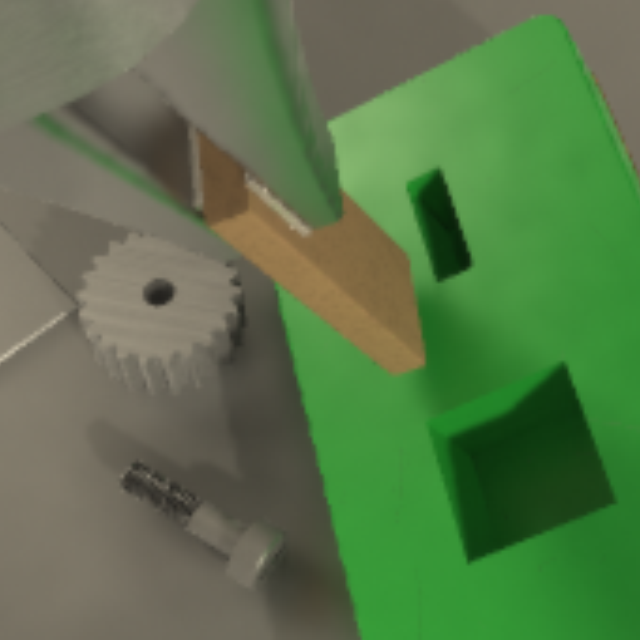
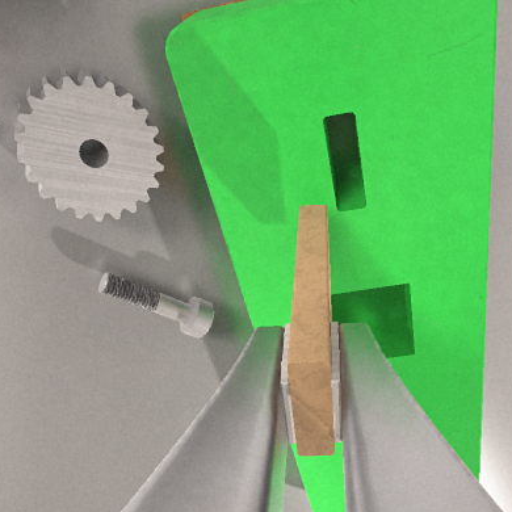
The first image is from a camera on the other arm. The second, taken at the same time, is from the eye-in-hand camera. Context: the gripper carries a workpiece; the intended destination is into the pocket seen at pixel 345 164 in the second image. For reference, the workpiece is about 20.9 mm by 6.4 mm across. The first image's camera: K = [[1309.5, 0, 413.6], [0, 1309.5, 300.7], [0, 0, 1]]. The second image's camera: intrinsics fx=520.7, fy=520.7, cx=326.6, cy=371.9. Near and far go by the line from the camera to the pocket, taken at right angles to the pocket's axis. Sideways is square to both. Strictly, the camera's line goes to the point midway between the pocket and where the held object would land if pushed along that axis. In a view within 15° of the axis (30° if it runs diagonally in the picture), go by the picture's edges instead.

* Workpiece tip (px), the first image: (399, 313)
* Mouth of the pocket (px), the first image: (438, 223)
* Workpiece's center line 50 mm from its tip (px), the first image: (245, 172)
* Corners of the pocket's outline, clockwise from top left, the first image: (404, 183), (440, 166), (474, 266), (437, 284)
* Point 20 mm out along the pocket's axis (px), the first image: (390, 169)
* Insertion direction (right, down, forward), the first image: [0.40, 0.38, 0.84]
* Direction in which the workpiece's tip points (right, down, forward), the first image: [0.40, 0.38, 0.84]
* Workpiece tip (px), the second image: (315, 246)
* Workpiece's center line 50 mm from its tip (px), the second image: (313, 386)
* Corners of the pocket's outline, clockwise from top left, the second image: (322, 117), (354, 111), (366, 207), (337, 212)
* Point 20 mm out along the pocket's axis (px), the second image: (349, 200)
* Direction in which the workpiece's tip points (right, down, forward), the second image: [-0.01, -0.65, 0.76]
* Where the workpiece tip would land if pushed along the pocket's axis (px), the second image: (315, 236)
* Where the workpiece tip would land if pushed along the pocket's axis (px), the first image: (412, 325)
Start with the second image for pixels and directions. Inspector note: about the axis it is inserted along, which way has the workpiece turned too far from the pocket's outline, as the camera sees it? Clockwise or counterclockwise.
clockwise
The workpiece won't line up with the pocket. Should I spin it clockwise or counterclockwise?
Spin it 7° counterclockwise.
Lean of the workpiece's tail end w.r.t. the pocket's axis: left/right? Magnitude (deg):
0°
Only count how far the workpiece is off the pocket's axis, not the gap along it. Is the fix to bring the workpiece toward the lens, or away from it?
Toward the lens, 17.3 mm.
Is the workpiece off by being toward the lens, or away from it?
Away from the lens, 17.3 mm.
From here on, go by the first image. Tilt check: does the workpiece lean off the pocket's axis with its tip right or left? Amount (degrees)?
0°
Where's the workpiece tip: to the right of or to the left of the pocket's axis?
Left
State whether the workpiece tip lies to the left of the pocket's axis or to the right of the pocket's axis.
Left
